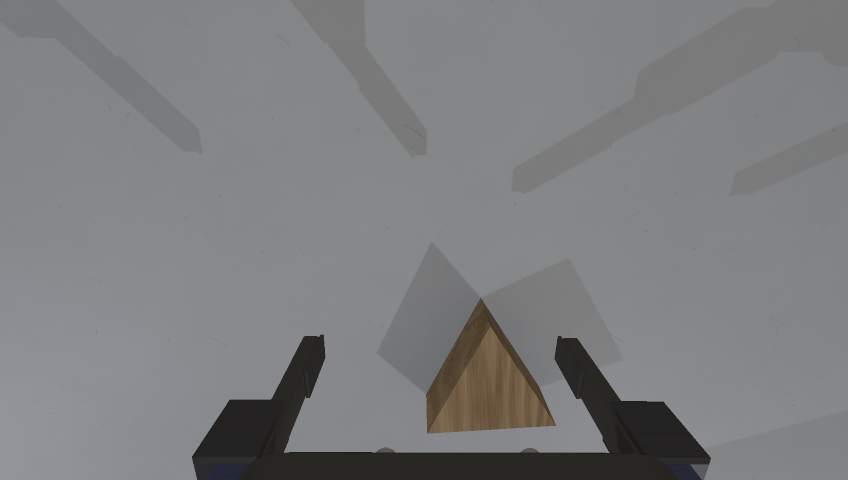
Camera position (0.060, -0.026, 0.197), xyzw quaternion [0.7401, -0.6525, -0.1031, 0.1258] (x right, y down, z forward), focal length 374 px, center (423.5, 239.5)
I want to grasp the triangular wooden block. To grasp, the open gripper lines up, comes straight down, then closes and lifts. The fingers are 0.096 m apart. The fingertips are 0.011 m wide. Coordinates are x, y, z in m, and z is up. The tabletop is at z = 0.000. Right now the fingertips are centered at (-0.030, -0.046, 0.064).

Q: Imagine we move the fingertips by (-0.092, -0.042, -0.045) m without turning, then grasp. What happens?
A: The fingers miss it, and close on air.
